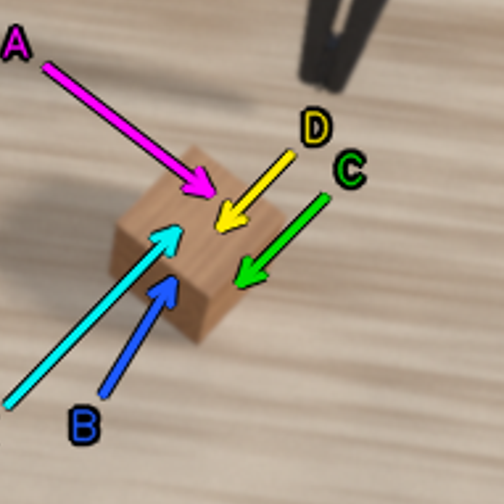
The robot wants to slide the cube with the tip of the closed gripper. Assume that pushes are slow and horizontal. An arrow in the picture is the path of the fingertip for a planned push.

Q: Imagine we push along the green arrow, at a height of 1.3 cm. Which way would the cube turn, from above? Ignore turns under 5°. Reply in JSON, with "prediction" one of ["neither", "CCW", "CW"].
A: {"prediction": "CW"}
